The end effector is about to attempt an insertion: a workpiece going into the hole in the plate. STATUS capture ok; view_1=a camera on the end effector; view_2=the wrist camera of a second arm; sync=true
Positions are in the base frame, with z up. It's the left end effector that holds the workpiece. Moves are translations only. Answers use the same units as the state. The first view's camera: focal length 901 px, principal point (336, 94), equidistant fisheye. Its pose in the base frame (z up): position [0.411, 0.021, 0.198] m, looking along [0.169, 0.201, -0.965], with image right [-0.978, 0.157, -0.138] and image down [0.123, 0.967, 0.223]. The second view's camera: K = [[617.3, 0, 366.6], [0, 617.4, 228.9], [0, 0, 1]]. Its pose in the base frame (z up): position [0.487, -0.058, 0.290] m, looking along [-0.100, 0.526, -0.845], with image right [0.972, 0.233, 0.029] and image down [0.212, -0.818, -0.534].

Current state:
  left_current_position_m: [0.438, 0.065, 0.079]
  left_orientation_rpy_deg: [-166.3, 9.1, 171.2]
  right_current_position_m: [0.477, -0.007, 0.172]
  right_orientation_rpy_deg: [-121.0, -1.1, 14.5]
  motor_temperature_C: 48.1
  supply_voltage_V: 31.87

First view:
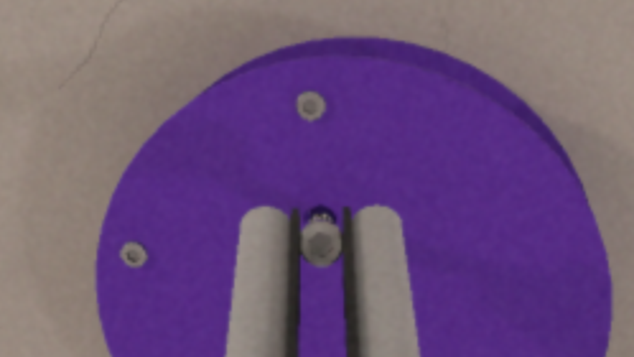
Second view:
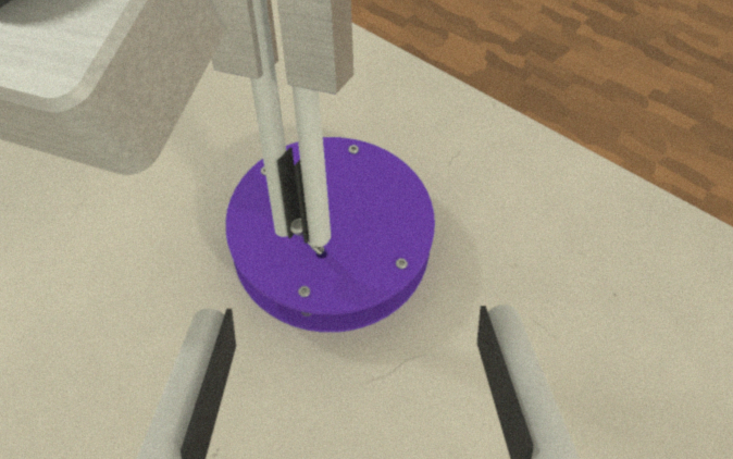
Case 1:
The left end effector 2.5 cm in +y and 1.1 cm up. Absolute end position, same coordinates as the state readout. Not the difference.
[0.438, 0.090, 0.090]
